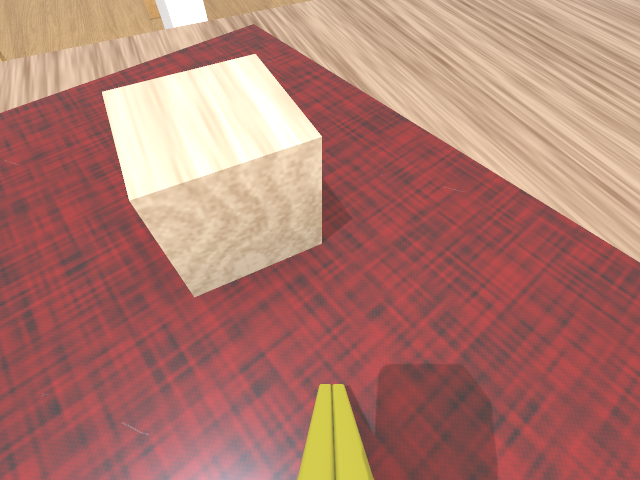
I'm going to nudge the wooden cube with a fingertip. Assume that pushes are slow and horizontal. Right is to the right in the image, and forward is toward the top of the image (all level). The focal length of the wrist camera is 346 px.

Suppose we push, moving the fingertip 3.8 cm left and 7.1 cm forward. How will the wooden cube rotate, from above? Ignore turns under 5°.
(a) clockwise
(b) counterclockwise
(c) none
c
